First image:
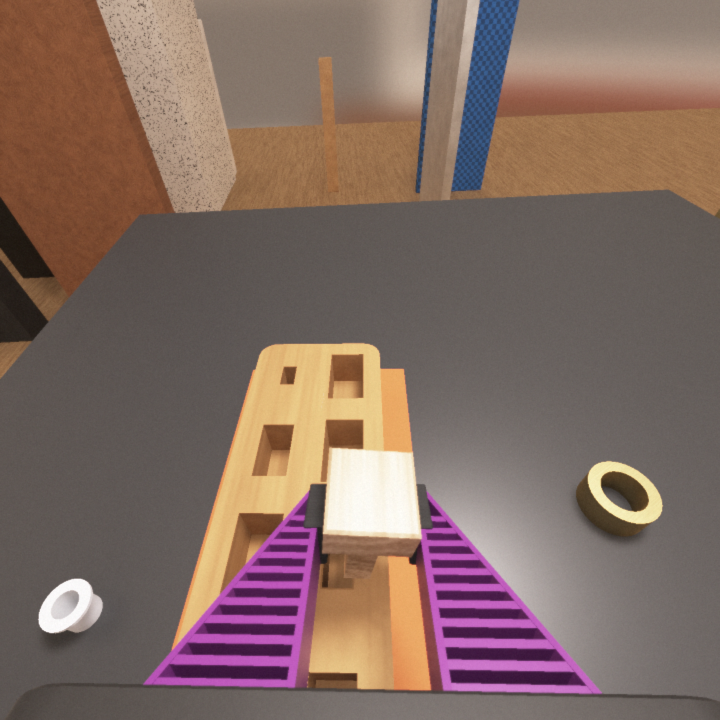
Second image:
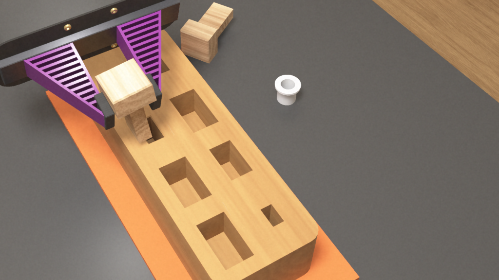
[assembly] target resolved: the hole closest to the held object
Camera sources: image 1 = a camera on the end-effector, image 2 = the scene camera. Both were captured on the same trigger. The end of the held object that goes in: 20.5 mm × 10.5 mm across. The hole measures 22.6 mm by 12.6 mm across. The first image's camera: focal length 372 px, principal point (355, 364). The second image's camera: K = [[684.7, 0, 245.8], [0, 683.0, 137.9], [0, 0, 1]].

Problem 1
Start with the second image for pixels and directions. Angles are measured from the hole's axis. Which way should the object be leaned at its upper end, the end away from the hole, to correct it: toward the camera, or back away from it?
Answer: Back away from it

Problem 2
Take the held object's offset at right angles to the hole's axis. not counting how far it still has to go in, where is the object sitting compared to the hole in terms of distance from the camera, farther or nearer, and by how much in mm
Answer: nearer, 4 mm

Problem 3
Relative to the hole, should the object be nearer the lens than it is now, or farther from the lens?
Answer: Farther
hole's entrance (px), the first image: (338, 557)
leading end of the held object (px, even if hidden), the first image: (356, 552)
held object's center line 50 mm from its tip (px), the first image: (369, 499)
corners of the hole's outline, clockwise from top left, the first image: (325, 530), (353, 530), (352, 587), (321, 587)
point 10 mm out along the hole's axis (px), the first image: (336, 549)
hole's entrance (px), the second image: (149, 129)
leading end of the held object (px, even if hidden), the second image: (139, 131)
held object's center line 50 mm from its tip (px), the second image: (125, 87)
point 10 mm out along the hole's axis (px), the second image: (148, 120)
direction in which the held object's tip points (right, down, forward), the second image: [0.06, 0.58, 0.82]
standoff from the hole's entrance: 4 mm
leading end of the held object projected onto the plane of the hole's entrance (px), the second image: (140, 134)
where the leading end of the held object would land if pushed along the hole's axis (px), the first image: (357, 555)
